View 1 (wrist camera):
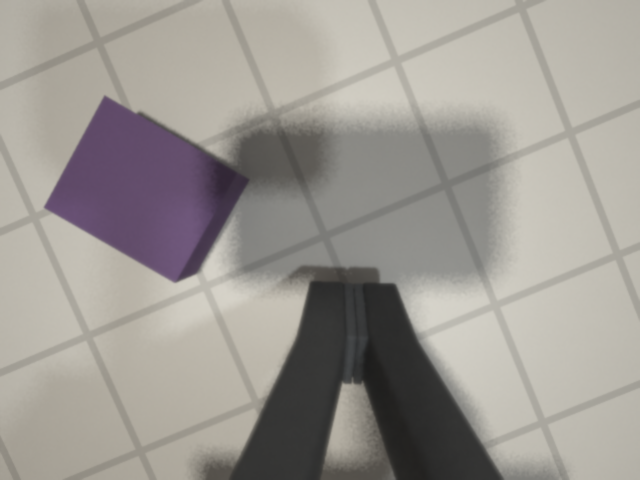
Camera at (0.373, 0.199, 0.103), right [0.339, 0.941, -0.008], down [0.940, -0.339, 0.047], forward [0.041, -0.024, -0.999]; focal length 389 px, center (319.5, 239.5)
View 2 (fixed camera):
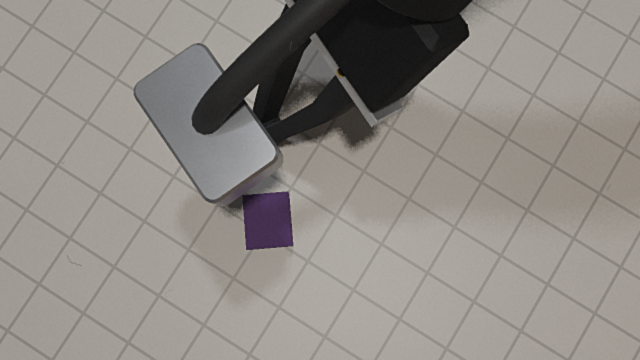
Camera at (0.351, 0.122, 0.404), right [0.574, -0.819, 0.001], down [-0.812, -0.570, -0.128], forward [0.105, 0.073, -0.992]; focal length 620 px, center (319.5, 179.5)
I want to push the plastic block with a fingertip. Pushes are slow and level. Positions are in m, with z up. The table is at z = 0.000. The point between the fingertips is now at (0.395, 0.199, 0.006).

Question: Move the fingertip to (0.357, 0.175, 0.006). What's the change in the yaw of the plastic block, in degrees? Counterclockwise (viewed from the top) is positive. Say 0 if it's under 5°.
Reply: 19

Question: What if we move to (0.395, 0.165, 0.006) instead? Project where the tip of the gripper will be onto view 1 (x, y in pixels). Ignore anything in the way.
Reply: (224, 350)

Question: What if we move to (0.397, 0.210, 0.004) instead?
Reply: (393, 296)

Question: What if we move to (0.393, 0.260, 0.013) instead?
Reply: (603, 211)

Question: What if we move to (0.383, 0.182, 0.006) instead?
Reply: (270, 282)
